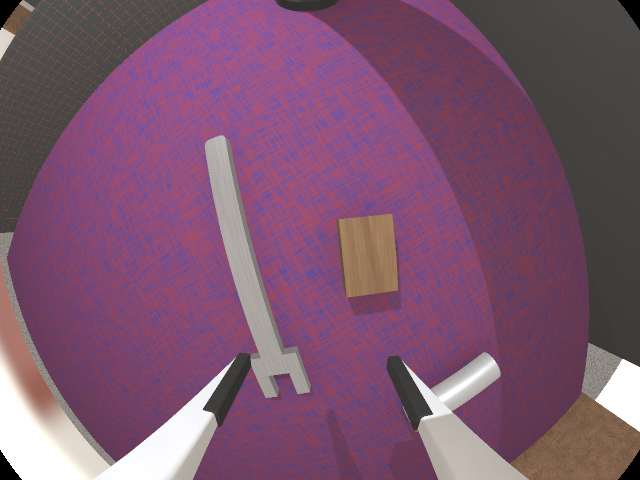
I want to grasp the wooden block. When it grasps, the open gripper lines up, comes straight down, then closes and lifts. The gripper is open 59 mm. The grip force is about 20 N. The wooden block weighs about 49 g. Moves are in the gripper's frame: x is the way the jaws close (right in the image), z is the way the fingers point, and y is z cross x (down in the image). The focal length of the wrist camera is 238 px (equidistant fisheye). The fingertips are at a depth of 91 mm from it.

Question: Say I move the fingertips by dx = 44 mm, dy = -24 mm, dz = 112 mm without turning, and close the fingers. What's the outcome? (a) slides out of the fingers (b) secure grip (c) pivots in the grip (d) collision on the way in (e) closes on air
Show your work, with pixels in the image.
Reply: Open fingertips: [337, 267] and [403, 267]
Their height above the table: 14 mm
Way in: clear.
The fingers overlap it by 15 mm from their tips.
Width at the pads: 44 mm
Once gripped, the pads press on it about 10° from head-on.
Weight: about 49 g
Center of mass: [366, 254], 12 mm horizontally from the middle of where it's gripped
The pads can hold that.
Answer: b

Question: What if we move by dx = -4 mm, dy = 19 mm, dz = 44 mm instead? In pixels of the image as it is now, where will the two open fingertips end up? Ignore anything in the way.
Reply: [266, 349] and [360, 351]

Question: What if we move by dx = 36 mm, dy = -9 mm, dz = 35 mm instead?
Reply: [331, 316] and [431, 313]

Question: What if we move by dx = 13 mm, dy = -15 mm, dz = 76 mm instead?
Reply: [296, 287] and [378, 288]

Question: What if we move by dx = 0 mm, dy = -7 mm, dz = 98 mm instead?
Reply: [283, 289] and [356, 290]

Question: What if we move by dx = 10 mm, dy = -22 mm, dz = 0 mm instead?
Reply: [271, 316] and [415, 316]

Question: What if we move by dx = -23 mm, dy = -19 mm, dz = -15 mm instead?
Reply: [181, 329] and [337, 343]

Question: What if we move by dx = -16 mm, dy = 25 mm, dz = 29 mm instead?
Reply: [241, 367] and [342, 373]

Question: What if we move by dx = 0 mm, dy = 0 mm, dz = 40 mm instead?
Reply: [269, 325] and [370, 327]
